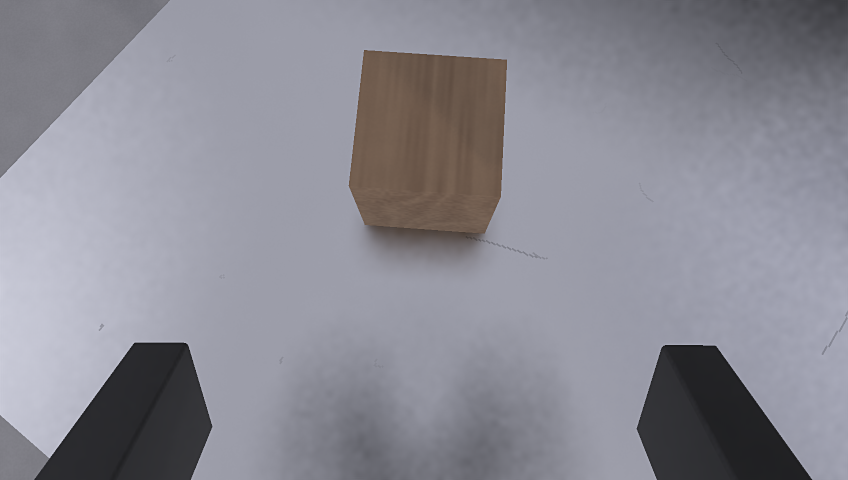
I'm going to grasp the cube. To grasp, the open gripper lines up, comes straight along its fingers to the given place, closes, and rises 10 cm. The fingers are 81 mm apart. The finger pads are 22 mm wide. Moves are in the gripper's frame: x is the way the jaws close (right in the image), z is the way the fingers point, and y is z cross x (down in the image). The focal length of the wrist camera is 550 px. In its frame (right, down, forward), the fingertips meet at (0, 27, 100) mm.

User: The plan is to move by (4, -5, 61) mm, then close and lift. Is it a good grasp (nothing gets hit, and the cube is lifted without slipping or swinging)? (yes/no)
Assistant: no
